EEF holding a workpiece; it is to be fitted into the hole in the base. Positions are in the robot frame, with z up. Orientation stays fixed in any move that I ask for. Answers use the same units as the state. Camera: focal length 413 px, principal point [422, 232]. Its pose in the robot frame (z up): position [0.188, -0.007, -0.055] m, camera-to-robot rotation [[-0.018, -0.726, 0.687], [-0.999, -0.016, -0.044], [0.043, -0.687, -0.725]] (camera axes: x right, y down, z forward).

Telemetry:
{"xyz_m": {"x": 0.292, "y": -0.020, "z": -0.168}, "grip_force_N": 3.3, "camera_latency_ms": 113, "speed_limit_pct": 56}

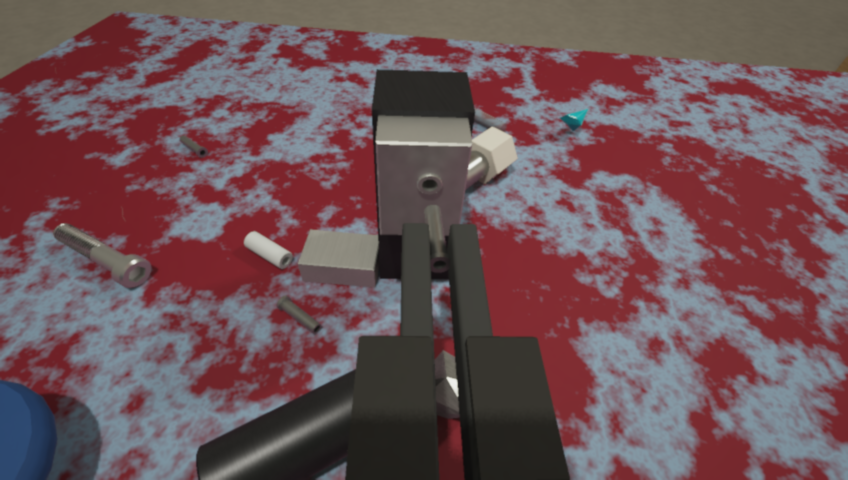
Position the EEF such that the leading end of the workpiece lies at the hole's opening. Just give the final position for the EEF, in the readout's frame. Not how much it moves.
{"x": 0.307, "y": -0.019, "z": -0.168}
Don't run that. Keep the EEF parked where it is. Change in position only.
{"x": 0.000, "y": 0.000, "z": 0.000}
